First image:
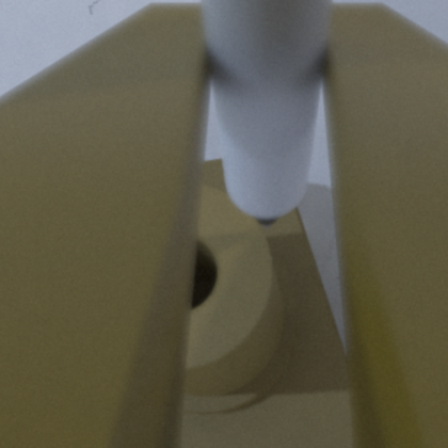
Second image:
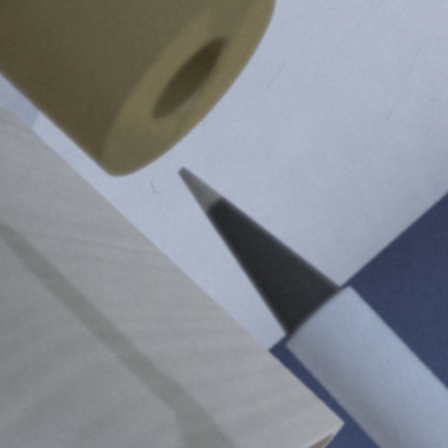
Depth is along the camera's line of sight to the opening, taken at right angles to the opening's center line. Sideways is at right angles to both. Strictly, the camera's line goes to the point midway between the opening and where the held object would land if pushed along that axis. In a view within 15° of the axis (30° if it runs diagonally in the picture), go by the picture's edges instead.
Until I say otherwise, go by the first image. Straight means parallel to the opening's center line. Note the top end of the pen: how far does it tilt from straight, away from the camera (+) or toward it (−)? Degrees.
-3°

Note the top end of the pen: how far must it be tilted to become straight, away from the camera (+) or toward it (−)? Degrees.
3°

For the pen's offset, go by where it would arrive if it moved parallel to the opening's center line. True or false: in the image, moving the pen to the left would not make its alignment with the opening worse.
True

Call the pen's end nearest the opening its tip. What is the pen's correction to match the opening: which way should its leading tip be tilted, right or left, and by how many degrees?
Right, 3 degrees

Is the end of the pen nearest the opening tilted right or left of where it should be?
left

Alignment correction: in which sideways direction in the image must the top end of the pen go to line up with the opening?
Left
